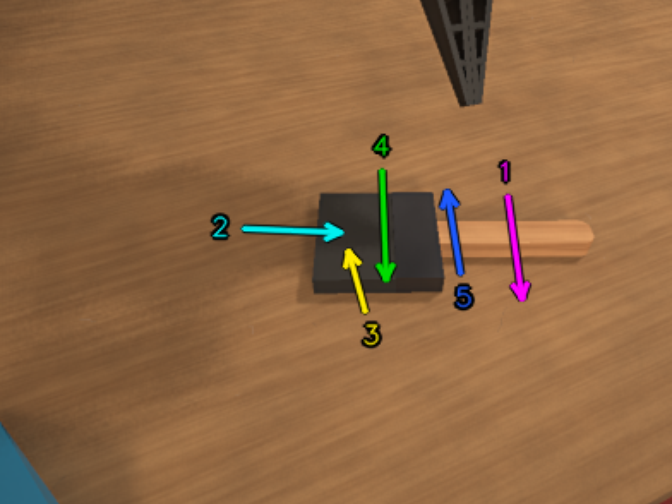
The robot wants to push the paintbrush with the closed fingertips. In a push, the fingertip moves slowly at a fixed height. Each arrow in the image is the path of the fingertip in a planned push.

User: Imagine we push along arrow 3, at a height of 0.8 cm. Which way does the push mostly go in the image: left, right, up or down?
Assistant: up

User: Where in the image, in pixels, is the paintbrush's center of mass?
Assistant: (420, 239)

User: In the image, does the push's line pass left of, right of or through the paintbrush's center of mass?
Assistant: Left of it

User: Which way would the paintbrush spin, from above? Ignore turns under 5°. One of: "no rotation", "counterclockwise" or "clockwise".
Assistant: clockwise
